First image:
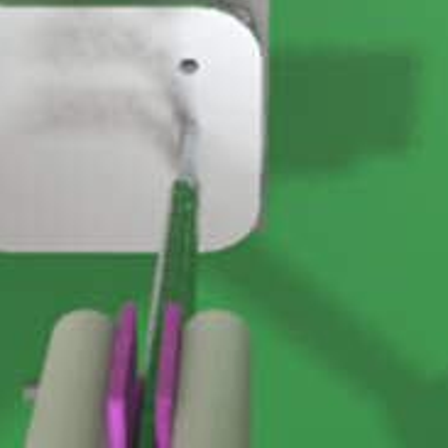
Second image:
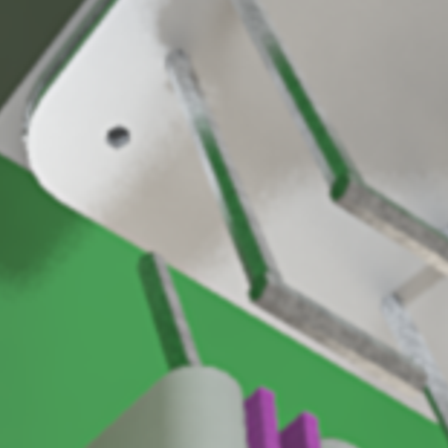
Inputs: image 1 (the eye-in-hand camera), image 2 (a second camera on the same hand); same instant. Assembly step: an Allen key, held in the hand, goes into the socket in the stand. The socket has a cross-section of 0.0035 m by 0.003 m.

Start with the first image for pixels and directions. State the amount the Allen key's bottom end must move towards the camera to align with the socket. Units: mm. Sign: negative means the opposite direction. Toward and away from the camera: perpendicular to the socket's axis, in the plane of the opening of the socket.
-1
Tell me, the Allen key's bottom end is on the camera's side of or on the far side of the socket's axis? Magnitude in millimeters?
1 mm to the camera's side
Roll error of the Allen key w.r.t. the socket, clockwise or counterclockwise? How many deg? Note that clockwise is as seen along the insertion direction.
Unclear from this view: probably between 9 deg clockwise and 19 deg counterclockwise. A closer look or another angle would help.
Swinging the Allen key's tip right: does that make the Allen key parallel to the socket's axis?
no
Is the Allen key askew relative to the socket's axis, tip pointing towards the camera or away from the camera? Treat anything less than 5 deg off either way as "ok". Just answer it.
ok
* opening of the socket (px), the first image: (189, 66)
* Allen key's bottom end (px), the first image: (180, 187)
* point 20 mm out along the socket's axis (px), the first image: (182, 156)
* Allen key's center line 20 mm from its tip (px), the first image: (165, 304)
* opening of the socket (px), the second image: (117, 137)
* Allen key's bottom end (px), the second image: (150, 262)
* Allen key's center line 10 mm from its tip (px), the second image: (169, 320)
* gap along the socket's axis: 27 mm
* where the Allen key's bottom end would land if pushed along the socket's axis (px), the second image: (115, 140)
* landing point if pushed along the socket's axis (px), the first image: (188, 63)
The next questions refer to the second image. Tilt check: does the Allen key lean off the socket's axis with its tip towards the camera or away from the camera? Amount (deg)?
2 deg towards
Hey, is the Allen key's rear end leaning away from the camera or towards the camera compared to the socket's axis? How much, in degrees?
2 deg away
